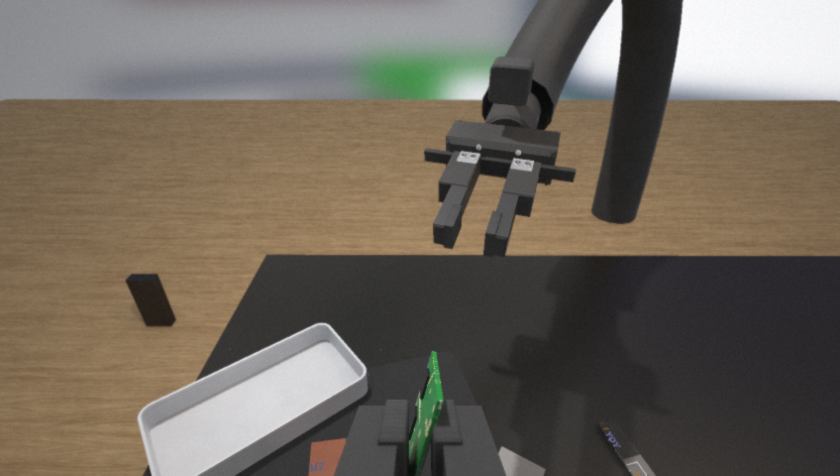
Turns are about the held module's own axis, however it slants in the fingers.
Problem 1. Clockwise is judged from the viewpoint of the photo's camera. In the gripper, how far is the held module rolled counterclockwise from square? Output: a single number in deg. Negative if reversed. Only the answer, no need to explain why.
-17
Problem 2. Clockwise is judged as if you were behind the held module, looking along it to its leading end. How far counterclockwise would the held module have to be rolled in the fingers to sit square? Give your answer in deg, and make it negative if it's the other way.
+17
